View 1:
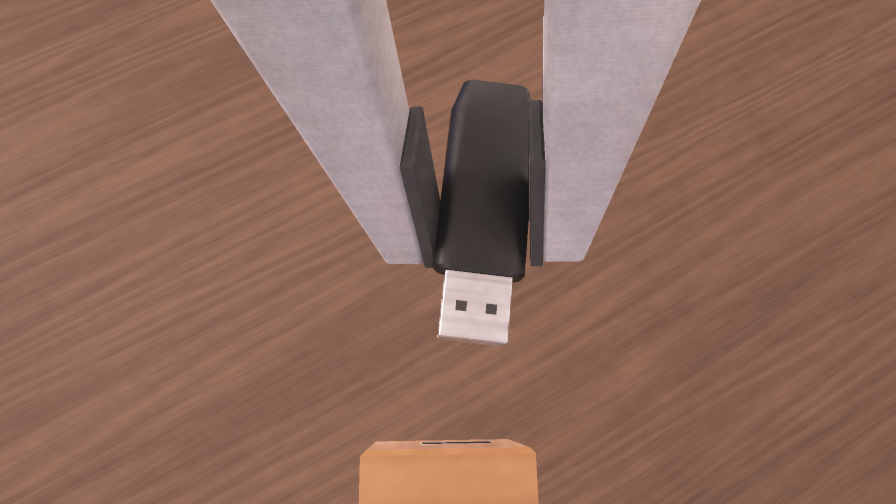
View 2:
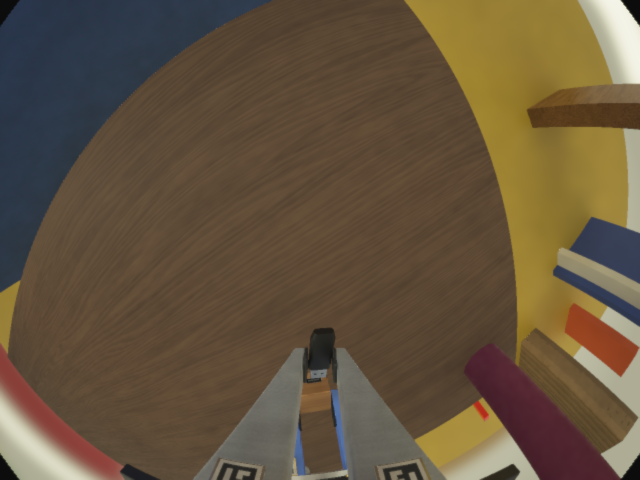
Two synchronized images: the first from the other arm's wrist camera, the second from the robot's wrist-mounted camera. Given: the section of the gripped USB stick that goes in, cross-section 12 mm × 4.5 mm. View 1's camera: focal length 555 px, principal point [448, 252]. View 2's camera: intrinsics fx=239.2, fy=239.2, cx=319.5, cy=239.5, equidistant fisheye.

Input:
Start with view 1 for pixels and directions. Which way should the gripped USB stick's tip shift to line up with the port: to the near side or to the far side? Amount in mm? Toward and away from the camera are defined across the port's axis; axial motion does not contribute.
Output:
7.5 mm to the far side

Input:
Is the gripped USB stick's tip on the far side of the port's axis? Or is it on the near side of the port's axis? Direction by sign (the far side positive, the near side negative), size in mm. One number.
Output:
-7.5

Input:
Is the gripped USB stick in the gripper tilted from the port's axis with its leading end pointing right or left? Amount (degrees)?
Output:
7° left

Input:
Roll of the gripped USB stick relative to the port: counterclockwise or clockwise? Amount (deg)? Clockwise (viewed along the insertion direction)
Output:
1° counterclockwise

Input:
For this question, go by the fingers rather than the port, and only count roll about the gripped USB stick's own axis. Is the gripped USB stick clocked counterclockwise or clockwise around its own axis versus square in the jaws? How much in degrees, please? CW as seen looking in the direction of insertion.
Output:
11° counterclockwise

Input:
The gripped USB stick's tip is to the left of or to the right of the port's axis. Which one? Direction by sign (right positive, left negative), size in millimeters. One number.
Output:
3.1

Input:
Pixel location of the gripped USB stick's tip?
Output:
[471, 341]

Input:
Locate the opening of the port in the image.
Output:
[456, 442]

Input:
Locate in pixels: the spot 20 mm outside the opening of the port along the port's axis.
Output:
[454, 331]

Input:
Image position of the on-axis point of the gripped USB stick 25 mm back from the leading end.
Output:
[484, 207]

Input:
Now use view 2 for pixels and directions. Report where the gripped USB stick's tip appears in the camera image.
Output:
[317, 375]

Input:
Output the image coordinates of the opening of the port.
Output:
[313, 380]

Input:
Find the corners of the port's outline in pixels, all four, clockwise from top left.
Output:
[306, 379], [320, 376], [321, 381], [307, 383]

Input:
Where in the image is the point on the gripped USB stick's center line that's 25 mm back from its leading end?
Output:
[320, 355]

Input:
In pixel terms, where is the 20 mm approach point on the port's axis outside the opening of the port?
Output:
[312, 366]

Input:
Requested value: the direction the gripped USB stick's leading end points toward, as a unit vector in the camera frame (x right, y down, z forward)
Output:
[-0.09, 0.93, 0.36]

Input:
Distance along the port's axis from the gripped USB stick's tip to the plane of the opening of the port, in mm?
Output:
17.2 mm

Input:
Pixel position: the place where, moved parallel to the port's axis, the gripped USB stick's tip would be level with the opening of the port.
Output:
[318, 387]

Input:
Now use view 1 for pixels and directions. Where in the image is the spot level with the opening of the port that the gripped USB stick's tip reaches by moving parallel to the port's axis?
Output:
[474, 445]
